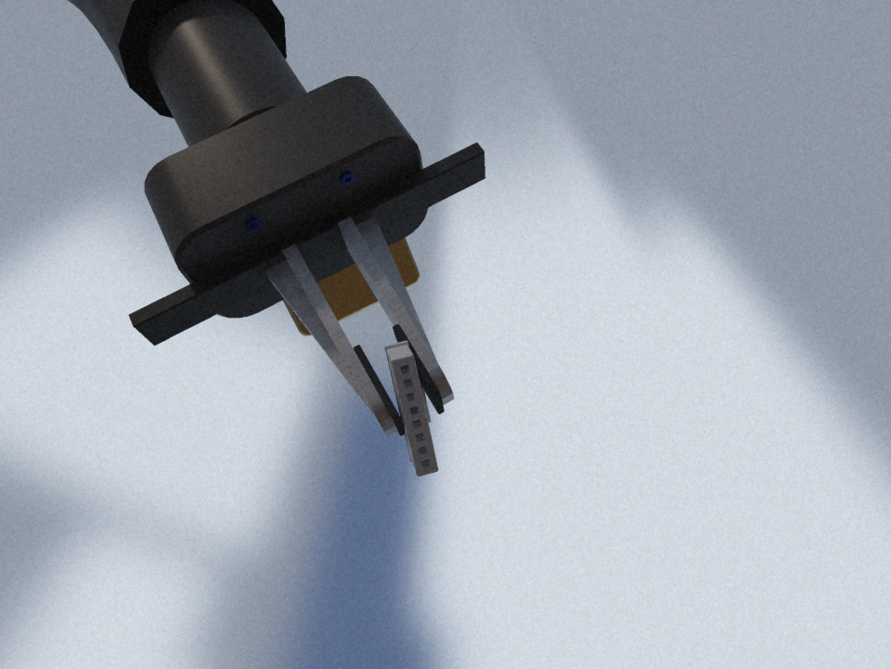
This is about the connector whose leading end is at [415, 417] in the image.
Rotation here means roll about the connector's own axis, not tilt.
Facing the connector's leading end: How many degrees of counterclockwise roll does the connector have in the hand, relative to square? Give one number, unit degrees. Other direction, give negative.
-14.2
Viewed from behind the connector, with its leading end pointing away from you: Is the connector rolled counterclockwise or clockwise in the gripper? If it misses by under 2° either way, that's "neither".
Counterclockwise
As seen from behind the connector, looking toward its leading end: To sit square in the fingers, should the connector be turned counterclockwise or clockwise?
Clockwise
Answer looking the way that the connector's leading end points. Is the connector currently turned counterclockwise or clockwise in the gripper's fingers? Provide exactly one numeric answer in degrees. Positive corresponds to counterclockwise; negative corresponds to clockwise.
+14.2
